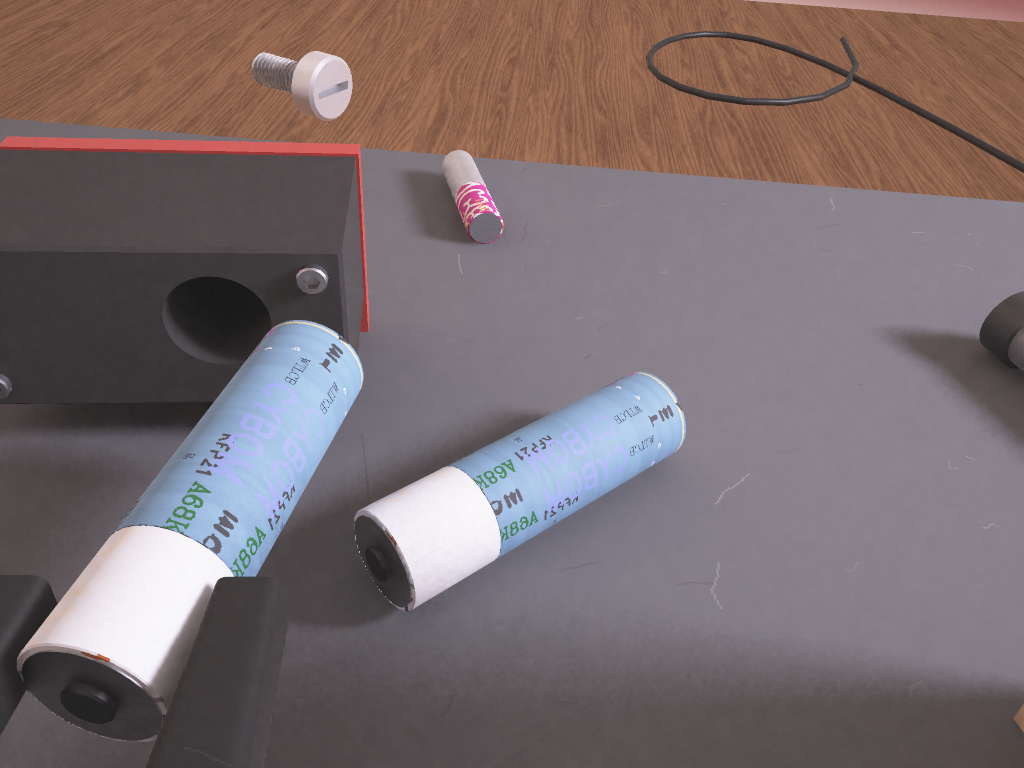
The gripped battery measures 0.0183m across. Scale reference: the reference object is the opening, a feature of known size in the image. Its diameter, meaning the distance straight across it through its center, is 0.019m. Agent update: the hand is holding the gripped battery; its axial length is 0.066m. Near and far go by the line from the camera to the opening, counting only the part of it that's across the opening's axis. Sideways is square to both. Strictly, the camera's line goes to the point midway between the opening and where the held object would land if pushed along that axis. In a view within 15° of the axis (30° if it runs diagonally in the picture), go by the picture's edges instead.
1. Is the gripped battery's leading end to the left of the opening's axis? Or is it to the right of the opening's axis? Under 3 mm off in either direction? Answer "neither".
right

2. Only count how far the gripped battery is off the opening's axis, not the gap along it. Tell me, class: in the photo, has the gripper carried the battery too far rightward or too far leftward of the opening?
It has carried it too far rightward.

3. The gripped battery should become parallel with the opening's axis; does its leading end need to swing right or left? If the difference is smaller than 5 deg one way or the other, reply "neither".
left

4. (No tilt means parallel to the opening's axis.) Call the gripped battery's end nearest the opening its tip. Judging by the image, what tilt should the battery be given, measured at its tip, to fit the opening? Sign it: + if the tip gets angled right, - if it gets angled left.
-15°
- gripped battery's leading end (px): (313, 364)
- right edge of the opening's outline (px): (270, 335)
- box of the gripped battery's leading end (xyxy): [262, 318, 364, 406]
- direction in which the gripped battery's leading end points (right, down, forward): [0.19, -0.59, 0.78]
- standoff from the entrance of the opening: 13.0 mm
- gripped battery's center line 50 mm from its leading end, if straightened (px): (273, 601)
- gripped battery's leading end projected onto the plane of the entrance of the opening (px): (320, 321)
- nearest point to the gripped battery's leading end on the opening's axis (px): (203, 364)
